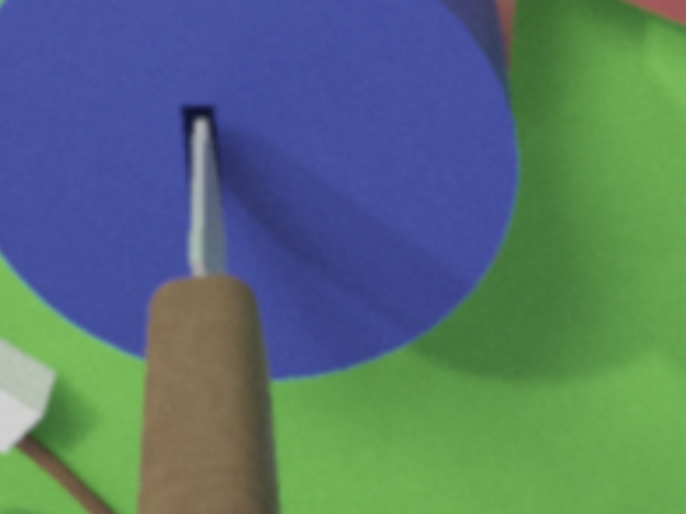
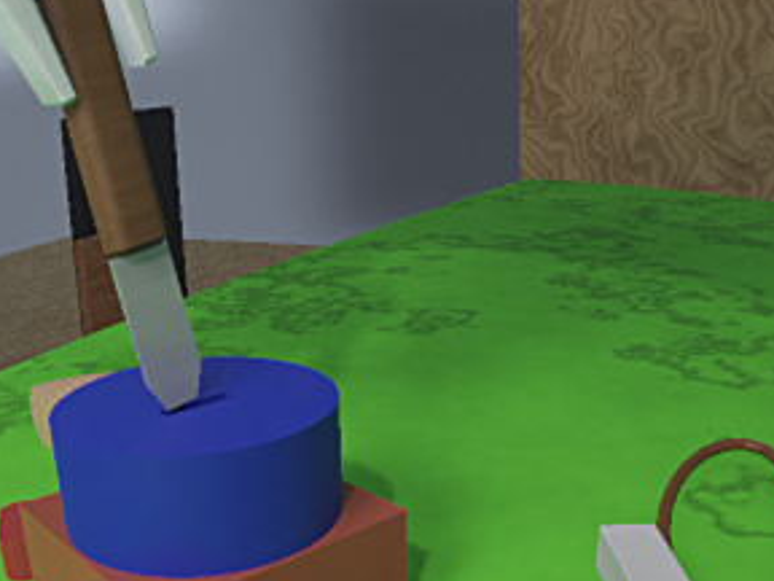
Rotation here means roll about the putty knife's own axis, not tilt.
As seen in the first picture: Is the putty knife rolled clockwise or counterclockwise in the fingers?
Counterclockwise

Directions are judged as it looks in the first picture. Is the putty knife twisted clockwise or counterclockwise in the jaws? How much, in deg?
Counterclockwise, 7°

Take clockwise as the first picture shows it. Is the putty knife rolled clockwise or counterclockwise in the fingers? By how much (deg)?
Counterclockwise, 7°
